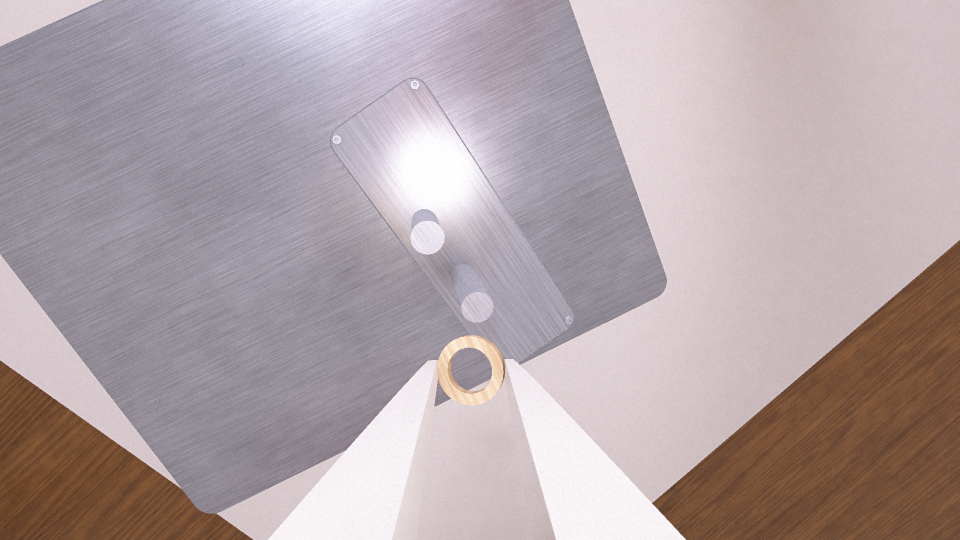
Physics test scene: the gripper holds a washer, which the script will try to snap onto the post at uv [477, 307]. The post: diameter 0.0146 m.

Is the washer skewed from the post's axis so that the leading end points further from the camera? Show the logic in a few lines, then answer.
Leading end at (472,368)
10 mm back along its center line: (466,373)
If it were straight, that would be at (475,380)
The difference has a component of 8.9 px nearer to the camera
At about 2.5 px/mm, that's 8.9 / 2.5 = 3.6 mm
Its rear end leans asin(3.6 / 10) = 21° that way, so its leading end points further from the camera
Answer: yes

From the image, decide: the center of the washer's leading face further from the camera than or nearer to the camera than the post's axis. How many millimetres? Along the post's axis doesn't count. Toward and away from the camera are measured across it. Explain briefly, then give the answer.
Leading end at (472,368), post at (477,307)
Gap along the axis ≈ 31.8 mm
Pushed straight on, it lands at (463,338)
Its miss has a component of 23.7 px further from the camera
Scale that way ≈ 2.06 px/mm
Offset = 23.7 / 2.06 = 11.5 mm
Answer: further, 11.5 mm

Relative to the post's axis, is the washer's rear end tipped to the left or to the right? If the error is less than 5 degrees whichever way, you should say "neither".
left
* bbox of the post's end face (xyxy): [461, 291, 493, 322]
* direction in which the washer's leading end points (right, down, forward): [0.22, 0.05, 0.97]
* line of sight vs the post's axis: 19 degrees
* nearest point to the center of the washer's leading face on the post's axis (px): (489,332)
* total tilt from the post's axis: 25 degrees
